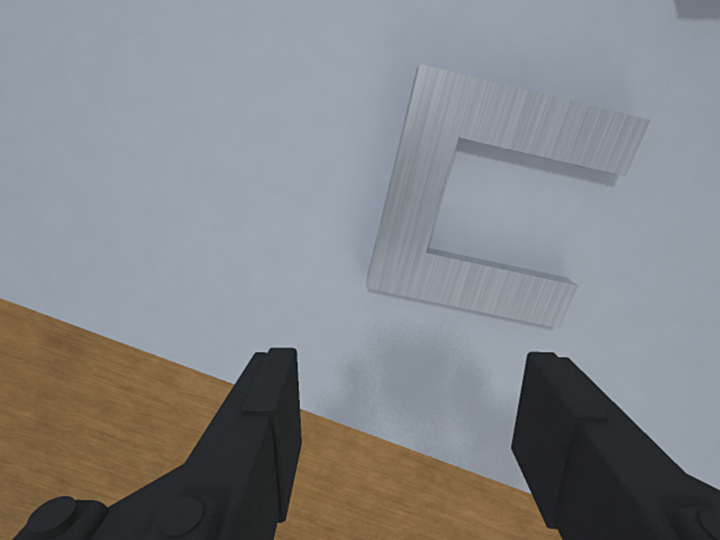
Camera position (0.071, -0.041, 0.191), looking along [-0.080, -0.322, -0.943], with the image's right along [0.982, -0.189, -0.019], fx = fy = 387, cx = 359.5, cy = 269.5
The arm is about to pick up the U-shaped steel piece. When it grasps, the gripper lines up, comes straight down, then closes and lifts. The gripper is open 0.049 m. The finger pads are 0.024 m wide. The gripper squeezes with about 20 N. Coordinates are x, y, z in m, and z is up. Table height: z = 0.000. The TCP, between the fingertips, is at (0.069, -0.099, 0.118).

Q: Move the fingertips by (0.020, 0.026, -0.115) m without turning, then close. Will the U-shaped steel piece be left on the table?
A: No

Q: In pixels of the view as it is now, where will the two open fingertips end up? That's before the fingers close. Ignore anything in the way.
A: (367, 194) and (469, 195)

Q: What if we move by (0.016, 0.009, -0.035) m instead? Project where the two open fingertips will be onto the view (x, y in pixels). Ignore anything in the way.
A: (363, 291) and (527, 293)

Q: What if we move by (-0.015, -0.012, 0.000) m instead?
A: (251, 447) and (457, 451)

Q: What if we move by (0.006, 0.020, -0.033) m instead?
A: (321, 265) and (492, 267)

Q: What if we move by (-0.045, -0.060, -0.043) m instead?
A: (243, 471) and (368, 474)

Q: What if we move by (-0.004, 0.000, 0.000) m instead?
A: (280, 401) and (497, 405)

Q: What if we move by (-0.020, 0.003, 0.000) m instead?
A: (211, 402) and (426, 406)
